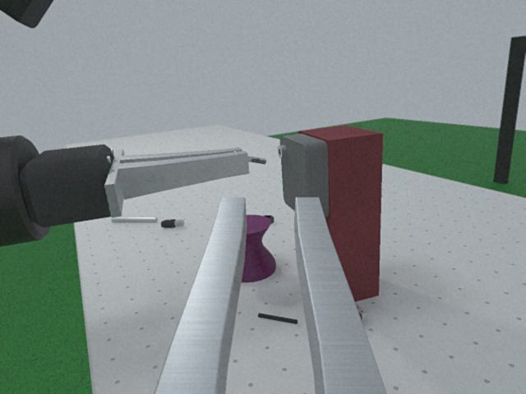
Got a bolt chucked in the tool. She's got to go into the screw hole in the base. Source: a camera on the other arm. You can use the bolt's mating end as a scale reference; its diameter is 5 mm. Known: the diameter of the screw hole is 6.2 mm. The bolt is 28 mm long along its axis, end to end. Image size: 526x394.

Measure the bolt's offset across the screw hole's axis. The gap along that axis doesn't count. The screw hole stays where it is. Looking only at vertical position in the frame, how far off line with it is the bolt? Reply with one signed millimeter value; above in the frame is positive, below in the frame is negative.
-6.4 mm
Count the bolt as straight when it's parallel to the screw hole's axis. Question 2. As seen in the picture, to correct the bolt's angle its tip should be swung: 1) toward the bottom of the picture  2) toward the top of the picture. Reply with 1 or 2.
2
